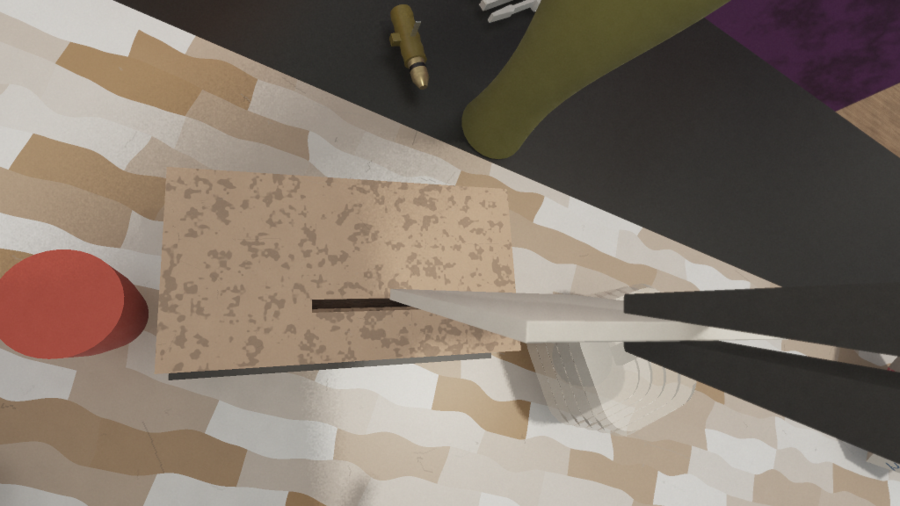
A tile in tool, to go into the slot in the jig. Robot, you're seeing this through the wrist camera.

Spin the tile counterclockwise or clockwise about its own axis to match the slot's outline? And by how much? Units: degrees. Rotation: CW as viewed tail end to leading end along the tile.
2° counterclockwise
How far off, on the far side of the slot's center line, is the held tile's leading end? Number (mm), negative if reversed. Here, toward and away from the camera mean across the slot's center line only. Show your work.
Leading end at (488, 296), slot at (413, 303)
Gap along the axis ≈ 15.1 mm
Pushed straight in, it lands at (469, 302)
Its miss has a component of 53.2 px away from the camera
Scale that way ≈ 3.04 px/mm
Offset = 53.2 / 3.04 = 17.5 mm
=> 17.5
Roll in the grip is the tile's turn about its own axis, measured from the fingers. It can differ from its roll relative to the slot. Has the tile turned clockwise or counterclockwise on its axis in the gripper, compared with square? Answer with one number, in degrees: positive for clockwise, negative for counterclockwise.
3
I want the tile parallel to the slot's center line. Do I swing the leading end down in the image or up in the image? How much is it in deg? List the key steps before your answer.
Leading end at (488, 296)
50 mm back along its center line: (607, 317)
If it were straight, that would be at (596, 264)
The difference has a component of 54.1 px down in the image
At about 5.36 px/mm, that's 54.1 / 5.36 = 10.1 mm
Its tail end leans asin(10.1 / 50) = 12° that way, so its leading end points up in the image
=> 12° down
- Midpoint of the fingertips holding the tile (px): (636, 320)
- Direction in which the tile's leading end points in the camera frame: [-0.38, 0.00, 0.93]
